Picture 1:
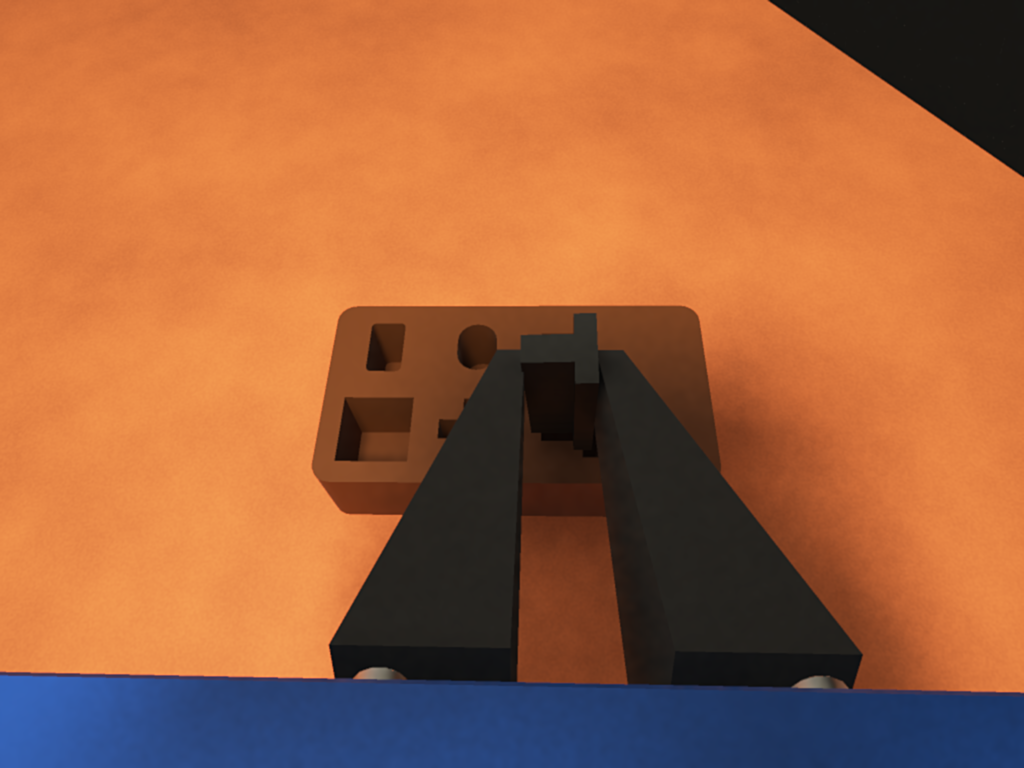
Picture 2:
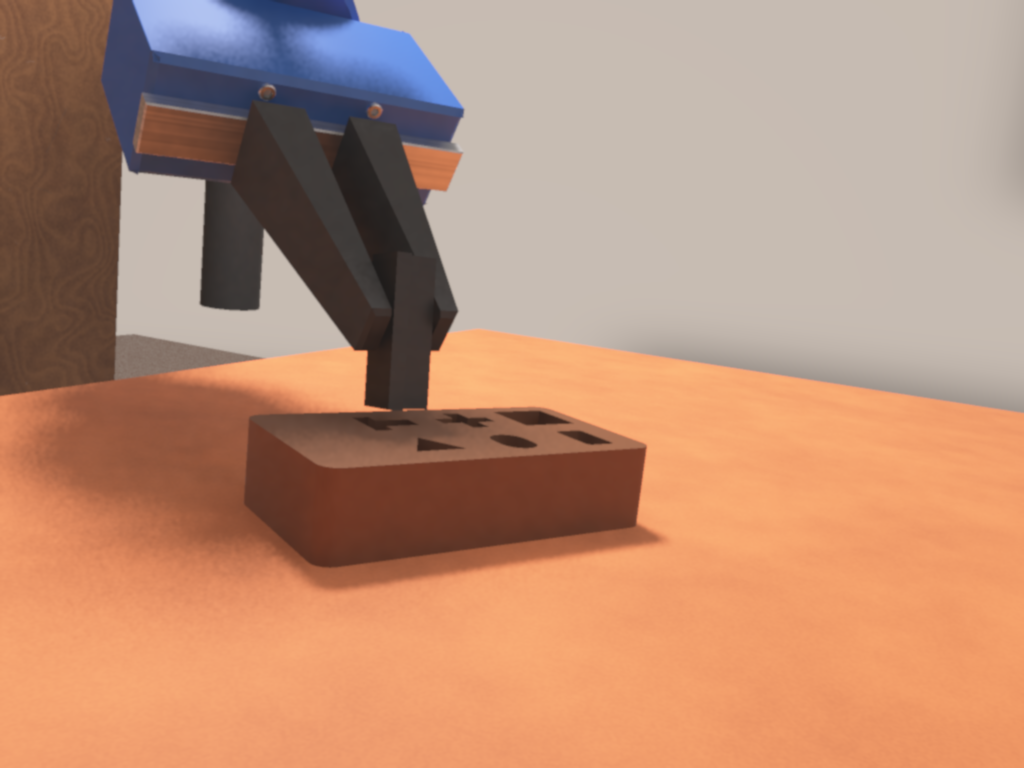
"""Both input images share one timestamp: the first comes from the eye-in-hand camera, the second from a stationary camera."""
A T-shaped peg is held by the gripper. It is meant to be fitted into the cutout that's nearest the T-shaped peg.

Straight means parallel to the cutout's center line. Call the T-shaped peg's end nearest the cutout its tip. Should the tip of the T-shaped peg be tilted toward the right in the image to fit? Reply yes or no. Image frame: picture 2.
no
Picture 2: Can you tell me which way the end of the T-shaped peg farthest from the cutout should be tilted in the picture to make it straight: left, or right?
Right
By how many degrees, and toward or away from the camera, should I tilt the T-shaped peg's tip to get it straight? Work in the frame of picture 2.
8 degrees, away from the camera.
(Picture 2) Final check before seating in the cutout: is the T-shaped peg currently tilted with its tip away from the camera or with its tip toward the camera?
It is tilted with its tip 8° toward the camera.
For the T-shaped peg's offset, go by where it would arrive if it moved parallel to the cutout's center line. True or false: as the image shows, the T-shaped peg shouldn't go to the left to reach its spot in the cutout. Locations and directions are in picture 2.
False
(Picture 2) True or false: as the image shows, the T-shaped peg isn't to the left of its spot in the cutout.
True
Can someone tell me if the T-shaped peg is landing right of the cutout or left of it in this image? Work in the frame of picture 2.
It's landing right of it.
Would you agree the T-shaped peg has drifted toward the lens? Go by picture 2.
No
